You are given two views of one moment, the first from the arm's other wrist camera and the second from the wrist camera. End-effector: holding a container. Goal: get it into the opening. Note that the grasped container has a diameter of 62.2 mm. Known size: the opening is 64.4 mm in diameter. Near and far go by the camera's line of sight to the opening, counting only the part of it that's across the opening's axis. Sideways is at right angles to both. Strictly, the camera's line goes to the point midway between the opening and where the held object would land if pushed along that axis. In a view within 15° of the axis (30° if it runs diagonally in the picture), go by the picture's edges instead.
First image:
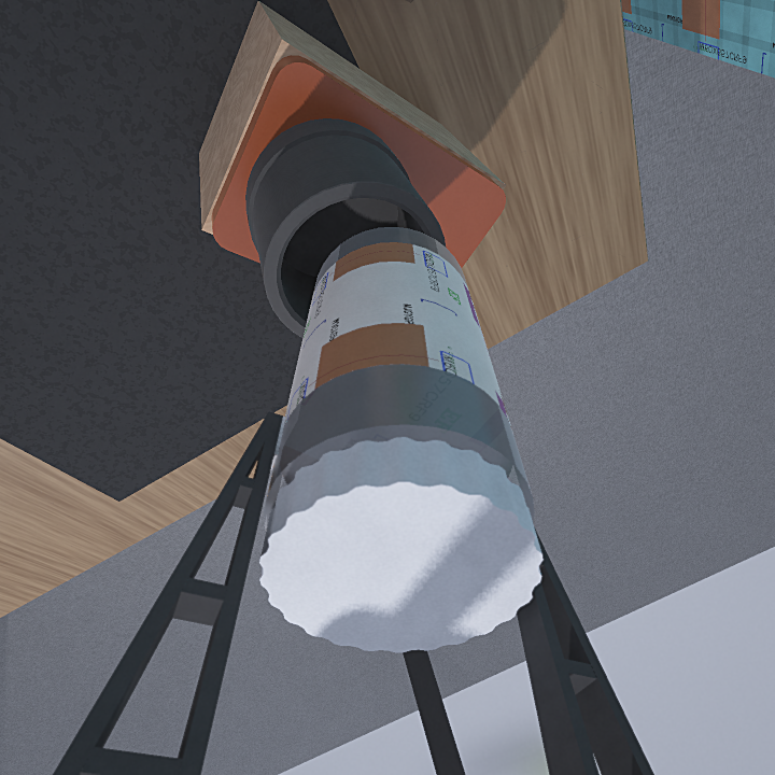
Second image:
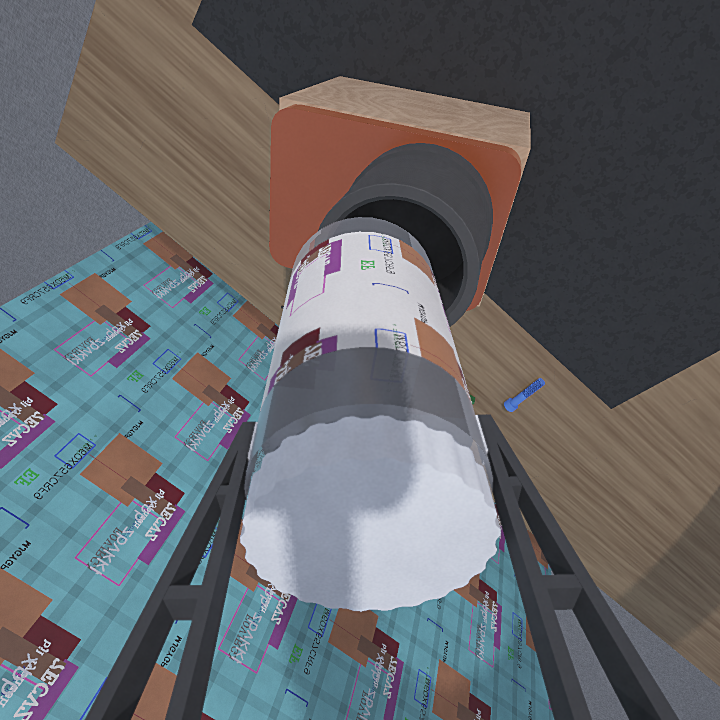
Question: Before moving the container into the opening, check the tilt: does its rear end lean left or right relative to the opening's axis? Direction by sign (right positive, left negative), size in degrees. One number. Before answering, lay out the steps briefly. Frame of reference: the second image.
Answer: Leading end at (362, 284)
50 mm back along its center line: (364, 348)
If it were straight, that would be at (325, 344)
The difference has a component of 35.4 px right
At about 2.76 px/mm, that's 35.4 / 2.76 = 12.8 mm
Its rear end leans asin(12.8 / 50) = 15° that way, so its leading end points left
=> +15
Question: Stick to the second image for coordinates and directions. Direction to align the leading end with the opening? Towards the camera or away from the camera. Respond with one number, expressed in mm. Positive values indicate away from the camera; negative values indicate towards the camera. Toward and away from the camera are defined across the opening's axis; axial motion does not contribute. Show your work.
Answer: The second image: leading end at (362, 284), opening at (392, 270)
The first image: leading end at (390, 300), opening at (358, 274)
Let g be the gap along the axis, d the offset away from the second image's camera, and s the offset to the right in the second image
s ≈ -9.1 mm
In the second image it looks 11.5 mm out along the axis: 0.46 g + 0.89 d + 0.04 s = 11.5
In the first image it looks 14.5 mm out along the axis: 0.55 g - 0.3 d - 0.78 s = 14.5
Solving: g = 16.2 mm, d = 5.0 mm
=> -5.0
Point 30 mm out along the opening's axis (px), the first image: (376, 315)
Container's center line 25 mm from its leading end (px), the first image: (392, 330)
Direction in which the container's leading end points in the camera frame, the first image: [-0.01, -0.59, 0.81]
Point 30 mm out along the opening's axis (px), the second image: (377, 300)
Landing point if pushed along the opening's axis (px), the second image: (371, 269)
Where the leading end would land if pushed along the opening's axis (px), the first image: (380, 279)
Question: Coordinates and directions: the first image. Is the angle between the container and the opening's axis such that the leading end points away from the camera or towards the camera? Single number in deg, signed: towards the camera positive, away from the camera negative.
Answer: -12
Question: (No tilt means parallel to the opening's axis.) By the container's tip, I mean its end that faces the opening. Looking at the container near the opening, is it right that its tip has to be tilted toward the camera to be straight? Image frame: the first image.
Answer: Yes
